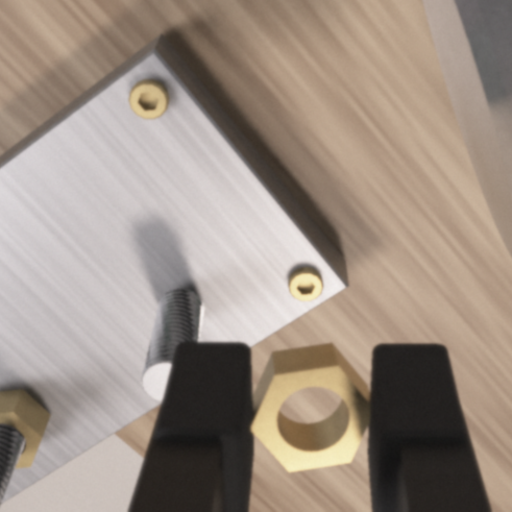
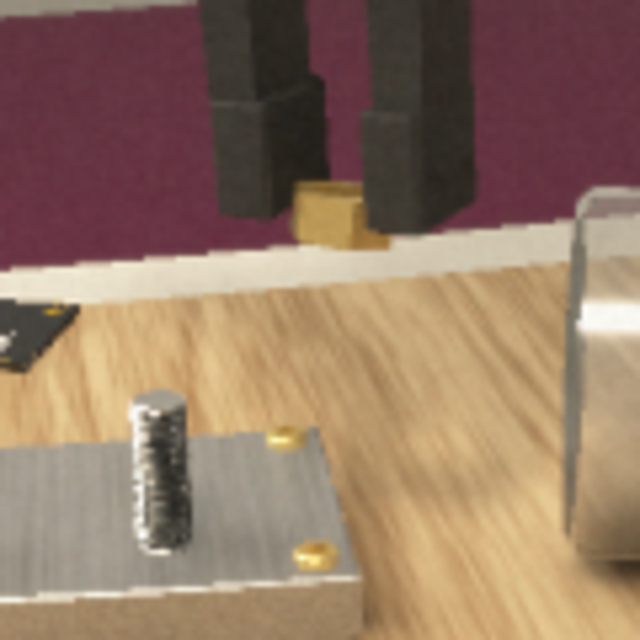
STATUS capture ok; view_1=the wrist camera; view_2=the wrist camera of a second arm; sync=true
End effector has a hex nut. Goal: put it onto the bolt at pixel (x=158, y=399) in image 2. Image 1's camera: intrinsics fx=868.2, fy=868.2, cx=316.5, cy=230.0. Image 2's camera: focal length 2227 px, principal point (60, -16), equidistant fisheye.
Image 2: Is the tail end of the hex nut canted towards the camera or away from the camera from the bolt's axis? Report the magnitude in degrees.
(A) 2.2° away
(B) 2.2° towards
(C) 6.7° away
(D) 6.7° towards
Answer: C
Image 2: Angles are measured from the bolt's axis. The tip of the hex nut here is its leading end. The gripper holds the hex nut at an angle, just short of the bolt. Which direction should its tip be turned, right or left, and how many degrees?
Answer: Right, 7.9 degrees
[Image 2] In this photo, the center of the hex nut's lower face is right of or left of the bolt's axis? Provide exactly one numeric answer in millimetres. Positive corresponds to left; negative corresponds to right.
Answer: -25.6
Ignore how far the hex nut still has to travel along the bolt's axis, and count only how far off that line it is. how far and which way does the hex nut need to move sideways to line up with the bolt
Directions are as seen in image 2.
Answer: 25.6 mm left
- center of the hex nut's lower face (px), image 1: (308, 392)
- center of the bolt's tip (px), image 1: (166, 382)
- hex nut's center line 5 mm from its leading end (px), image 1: (312, 412)
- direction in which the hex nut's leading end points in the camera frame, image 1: [-0.09, -0.29, 0.95]
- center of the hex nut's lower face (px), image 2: (340, 240)
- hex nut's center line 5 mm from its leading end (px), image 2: (344, 204)
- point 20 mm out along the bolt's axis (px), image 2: (151, 262)
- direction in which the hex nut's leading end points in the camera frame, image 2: [-0.09, 0.99, 0.10]
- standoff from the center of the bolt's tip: 21.7 mm
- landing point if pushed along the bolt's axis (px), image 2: (344, 389)
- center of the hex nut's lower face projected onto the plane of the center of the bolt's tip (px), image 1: (304, 300)
